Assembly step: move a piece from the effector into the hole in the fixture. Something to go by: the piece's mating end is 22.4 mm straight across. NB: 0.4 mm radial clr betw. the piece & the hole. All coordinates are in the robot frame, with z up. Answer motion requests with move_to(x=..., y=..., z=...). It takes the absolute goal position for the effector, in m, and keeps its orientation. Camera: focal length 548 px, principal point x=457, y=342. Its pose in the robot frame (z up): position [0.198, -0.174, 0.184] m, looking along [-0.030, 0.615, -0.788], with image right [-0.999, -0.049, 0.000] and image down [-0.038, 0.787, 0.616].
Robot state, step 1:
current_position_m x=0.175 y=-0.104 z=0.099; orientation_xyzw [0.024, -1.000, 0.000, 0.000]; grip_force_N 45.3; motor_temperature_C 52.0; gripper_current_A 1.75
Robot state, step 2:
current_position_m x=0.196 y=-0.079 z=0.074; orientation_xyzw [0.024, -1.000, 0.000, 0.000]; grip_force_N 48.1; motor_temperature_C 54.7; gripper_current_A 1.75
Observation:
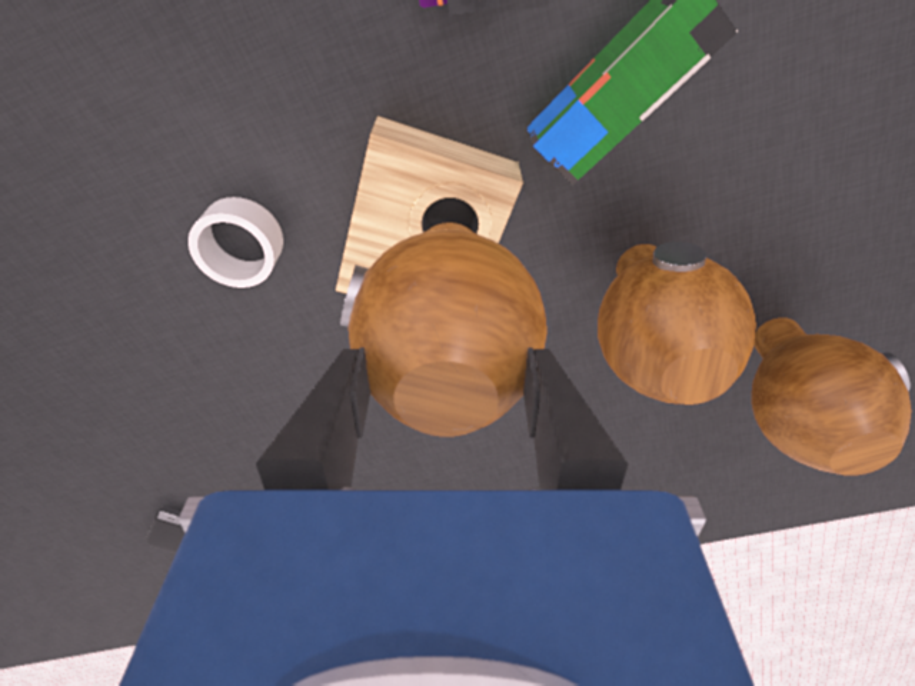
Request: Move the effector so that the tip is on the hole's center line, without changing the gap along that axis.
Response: move_to(x=0.196, y=-0.079, z=0.074)
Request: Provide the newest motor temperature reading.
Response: 54.7 C
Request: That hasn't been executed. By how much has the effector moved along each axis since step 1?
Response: x=0.021 y=0.025 z=-0.025
